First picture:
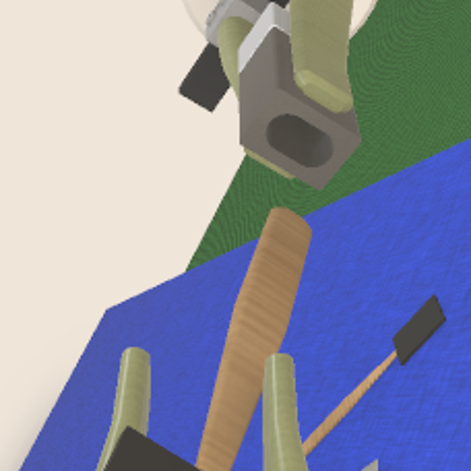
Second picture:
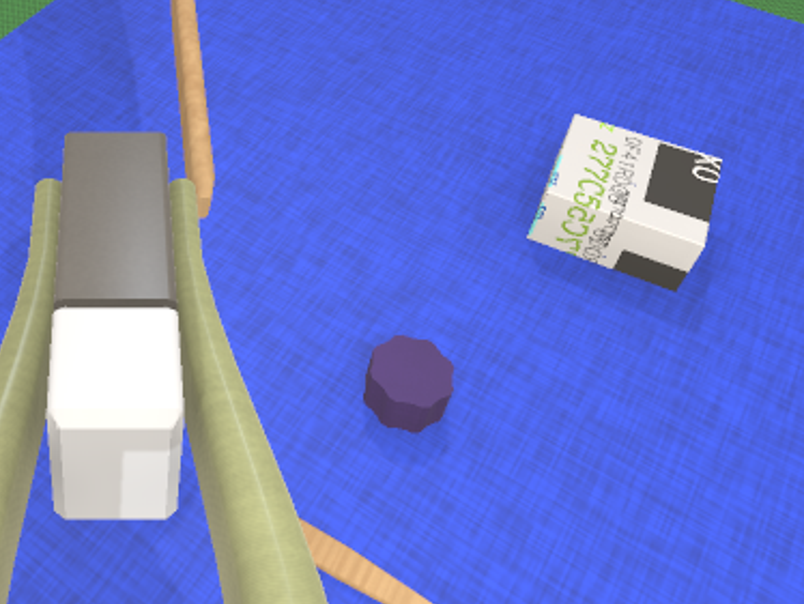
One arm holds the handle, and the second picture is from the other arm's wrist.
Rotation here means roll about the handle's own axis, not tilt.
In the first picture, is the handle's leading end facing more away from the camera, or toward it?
Away
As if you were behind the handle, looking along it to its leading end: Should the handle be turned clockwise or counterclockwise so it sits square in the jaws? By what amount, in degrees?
29° counterclockwise
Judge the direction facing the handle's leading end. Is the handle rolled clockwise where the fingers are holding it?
No
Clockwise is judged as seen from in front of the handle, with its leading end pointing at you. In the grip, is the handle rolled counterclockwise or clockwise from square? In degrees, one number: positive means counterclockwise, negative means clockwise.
29
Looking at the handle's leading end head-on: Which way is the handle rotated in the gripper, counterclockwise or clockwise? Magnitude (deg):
29° counterclockwise
